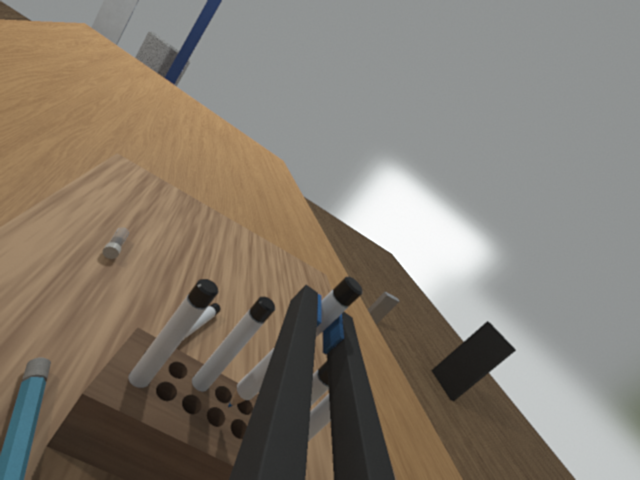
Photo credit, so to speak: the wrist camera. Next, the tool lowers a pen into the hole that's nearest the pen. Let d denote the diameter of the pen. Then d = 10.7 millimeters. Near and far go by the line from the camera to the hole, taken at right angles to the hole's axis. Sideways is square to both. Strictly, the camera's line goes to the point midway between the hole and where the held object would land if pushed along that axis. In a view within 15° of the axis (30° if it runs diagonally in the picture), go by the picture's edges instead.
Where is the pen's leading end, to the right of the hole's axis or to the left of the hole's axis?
right
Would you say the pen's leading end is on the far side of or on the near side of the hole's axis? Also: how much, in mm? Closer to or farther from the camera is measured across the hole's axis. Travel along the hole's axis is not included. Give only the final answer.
2.9 mm to the far side
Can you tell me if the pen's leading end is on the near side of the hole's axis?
no
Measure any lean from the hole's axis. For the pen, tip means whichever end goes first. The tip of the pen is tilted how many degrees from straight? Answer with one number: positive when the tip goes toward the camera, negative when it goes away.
-2°
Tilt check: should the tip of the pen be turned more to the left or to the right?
right
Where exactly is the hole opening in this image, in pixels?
(216, 416)
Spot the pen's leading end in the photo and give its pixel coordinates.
(228, 406)
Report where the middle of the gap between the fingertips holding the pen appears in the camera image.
(321, 309)
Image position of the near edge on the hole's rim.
(209, 423)
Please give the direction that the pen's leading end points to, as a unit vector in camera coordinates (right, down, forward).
[-0.64, 0.70, 0.31]
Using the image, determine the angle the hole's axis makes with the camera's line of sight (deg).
42
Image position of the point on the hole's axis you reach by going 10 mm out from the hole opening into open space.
(226, 405)
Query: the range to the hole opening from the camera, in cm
20.7 cm
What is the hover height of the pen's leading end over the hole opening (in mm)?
8.0
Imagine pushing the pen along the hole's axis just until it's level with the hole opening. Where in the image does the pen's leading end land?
(220, 415)
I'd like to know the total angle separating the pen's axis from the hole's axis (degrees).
3
